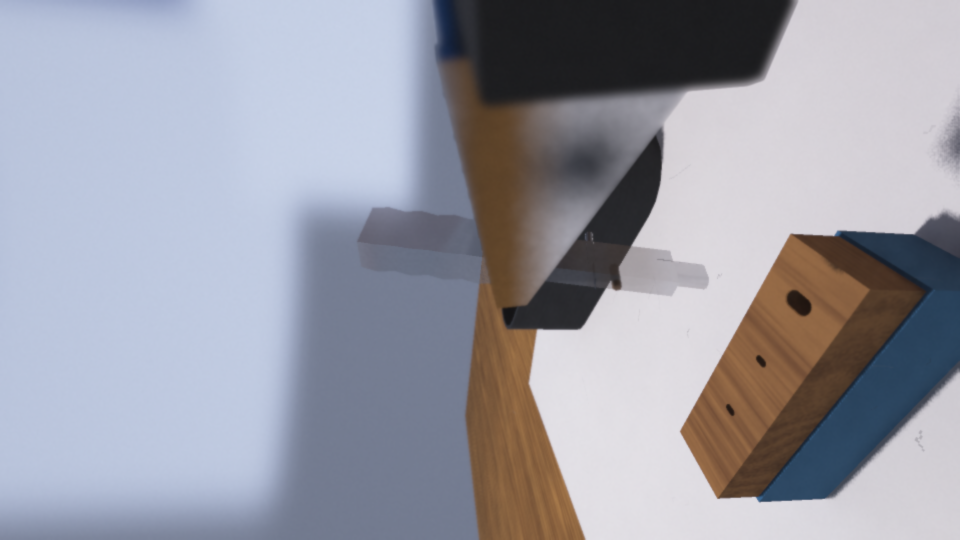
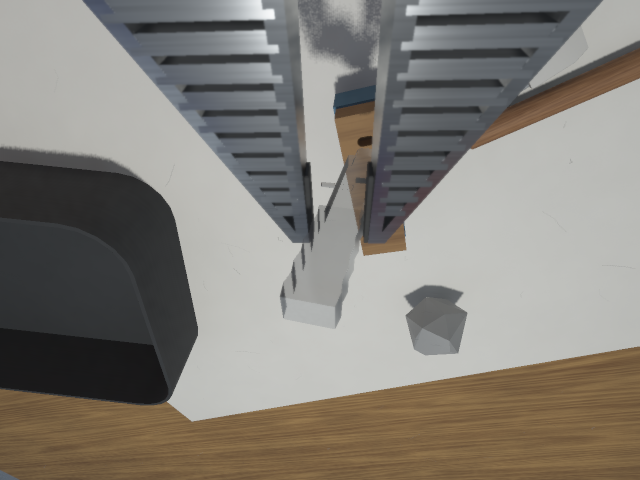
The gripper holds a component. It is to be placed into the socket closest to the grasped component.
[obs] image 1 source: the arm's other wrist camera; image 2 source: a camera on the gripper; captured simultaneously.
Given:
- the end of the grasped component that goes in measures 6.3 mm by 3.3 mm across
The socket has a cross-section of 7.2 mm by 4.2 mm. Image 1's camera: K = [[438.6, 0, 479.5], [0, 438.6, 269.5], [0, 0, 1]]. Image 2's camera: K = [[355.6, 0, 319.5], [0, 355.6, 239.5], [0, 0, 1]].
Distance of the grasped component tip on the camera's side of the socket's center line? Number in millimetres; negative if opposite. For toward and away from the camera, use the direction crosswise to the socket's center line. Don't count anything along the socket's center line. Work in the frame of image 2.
6.5
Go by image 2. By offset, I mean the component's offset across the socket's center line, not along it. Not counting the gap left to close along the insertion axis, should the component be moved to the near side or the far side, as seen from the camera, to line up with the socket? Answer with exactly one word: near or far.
far
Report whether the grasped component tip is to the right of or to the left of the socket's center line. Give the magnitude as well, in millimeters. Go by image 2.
0.3 mm left
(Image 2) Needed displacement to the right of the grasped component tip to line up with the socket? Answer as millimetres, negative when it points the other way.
0.3
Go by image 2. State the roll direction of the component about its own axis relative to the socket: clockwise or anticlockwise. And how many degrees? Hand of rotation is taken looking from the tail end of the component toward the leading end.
12 deg clockwise
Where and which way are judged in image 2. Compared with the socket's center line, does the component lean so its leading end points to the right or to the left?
right
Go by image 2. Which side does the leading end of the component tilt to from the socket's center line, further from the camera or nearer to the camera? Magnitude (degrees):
2 deg nearer
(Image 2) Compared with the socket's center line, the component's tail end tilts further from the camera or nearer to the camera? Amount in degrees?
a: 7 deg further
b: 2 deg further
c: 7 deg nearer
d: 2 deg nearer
b
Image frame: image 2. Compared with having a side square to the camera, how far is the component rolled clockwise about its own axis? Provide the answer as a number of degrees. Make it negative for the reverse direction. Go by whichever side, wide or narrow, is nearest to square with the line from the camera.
-15
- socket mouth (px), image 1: [798, 302]
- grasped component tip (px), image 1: [703, 276]
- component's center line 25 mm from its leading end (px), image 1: [587, 263]
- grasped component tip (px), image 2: [365, 152]
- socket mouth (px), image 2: [365, 141]
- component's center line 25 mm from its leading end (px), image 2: [352, 189]
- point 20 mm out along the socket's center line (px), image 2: [367, 161]
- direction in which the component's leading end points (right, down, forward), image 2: [0.26, -0.63, 0.73]
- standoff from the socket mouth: 27.0 mm
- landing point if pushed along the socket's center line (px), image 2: [364, 126]
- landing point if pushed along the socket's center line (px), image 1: [813, 280]
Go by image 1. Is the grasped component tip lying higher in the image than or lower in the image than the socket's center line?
higher
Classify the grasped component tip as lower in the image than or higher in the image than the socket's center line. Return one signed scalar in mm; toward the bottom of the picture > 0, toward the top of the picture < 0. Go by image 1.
-5.2
